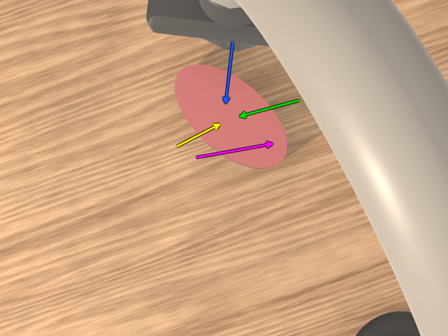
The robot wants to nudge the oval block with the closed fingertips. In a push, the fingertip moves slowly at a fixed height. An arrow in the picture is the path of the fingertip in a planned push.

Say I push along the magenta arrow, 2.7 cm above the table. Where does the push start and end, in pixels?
From (196, 157) to (271, 143)

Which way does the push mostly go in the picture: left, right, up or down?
right

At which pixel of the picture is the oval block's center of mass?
(230, 118)

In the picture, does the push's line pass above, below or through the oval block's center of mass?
Below it

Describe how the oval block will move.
It slides, and turns counterclockwise by about 35° (seen from above).
